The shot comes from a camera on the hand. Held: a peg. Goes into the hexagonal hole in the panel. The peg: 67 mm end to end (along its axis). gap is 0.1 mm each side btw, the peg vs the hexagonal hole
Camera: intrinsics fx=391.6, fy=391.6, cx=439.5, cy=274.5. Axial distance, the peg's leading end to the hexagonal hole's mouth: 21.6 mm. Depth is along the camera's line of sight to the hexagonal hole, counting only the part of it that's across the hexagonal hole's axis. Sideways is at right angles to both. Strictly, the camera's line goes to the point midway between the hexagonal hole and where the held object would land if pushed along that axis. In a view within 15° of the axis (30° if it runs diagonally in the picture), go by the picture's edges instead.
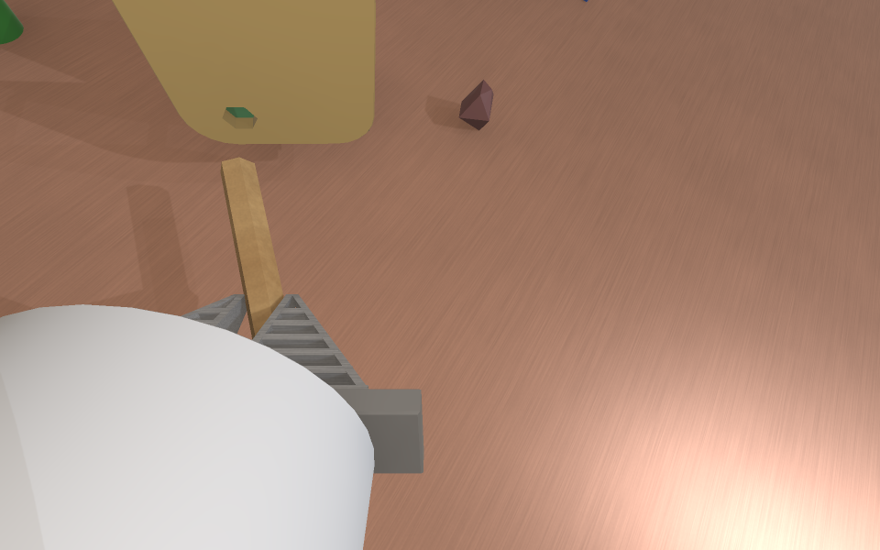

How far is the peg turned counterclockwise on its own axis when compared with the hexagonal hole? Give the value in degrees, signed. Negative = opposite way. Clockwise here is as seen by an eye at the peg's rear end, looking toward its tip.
9

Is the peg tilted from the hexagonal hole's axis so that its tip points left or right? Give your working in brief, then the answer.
Tip at (237, 167)
50 mm back along its center line: (265, 305)
If it were straight, that would be at (230, 307)
The difference has a component of 35.2 px right
At about 3.7 px/mm, that's 35.2 / 3.7 = 9.5 mm
Its rear end leans asin(9.5 / 50) = 11° that way, so its tip points left
Answer: Left

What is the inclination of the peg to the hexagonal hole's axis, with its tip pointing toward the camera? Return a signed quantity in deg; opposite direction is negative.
1
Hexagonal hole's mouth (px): (240, 118)
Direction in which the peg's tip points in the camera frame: [-0.31, -0.92, 0.26]
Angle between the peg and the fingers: 42 degrees
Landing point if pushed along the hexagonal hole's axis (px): (240, 118)
